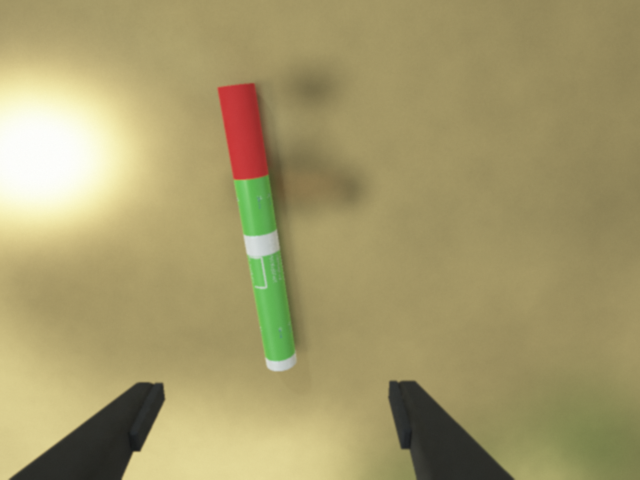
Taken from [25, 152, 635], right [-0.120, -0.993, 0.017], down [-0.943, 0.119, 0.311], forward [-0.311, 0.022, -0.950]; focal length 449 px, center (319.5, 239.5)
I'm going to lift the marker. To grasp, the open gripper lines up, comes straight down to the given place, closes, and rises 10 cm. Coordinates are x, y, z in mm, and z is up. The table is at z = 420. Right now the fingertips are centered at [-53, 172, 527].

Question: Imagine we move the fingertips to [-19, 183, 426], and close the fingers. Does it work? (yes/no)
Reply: yes

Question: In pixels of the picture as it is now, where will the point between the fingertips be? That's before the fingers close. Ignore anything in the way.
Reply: [257, 197]

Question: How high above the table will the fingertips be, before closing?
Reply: 6 mm

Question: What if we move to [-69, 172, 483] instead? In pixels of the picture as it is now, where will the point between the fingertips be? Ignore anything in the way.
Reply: [291, 352]

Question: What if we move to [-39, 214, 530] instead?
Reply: [112, 368]
